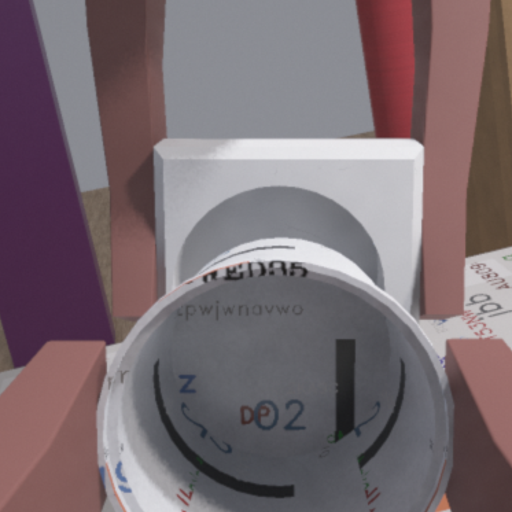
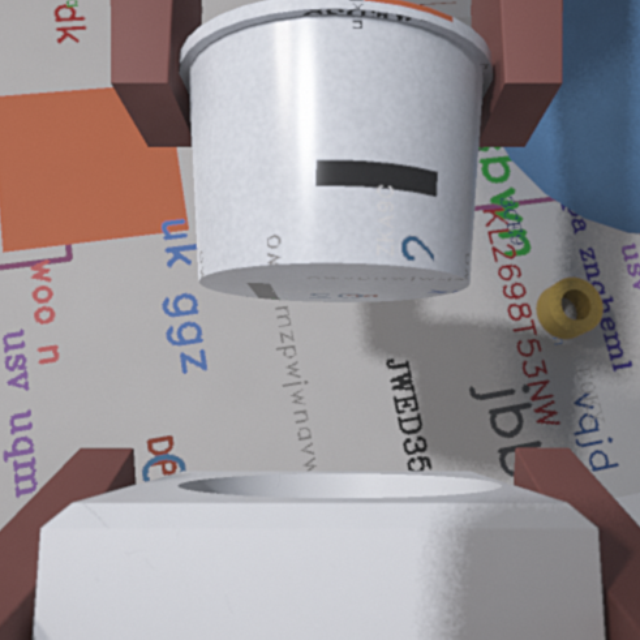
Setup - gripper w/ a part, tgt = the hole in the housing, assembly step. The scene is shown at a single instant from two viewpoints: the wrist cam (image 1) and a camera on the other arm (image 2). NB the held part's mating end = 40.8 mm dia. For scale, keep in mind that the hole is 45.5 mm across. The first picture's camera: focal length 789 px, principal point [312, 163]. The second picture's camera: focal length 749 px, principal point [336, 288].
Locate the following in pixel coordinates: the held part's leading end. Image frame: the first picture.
[281, 350]

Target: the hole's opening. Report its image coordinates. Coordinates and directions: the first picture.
[279, 290]

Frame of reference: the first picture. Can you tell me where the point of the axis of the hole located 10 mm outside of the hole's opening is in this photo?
[278, 305]

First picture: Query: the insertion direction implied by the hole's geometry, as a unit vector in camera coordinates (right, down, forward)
[-0.03, -0.15, 0.99]

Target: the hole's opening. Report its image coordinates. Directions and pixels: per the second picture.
[339, 483]

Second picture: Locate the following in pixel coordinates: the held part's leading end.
[334, 286]

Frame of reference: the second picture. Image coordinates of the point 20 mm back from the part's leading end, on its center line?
[335, 159]

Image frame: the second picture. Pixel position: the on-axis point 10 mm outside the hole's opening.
[339, 412]

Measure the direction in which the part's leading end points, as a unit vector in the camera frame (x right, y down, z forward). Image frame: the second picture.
[-0.01, 0.99, -0.14]

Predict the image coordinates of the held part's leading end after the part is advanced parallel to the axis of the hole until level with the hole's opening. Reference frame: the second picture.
[334, 482]

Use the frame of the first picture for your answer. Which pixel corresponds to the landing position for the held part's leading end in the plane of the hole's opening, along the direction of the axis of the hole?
[282, 298]

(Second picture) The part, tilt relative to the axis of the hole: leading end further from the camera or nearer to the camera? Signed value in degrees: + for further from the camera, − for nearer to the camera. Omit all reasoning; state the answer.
2

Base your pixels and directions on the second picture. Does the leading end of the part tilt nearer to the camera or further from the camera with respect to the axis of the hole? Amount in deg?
2° further

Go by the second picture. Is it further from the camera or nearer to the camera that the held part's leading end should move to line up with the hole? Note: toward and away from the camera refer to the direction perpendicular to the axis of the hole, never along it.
nearer

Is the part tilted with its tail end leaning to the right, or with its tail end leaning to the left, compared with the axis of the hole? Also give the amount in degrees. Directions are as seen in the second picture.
0°

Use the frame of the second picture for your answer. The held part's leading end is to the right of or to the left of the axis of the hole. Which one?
left

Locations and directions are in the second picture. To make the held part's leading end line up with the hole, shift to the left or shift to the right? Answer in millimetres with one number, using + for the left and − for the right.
-0.8

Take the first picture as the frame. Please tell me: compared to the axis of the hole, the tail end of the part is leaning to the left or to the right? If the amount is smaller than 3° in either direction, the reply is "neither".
neither
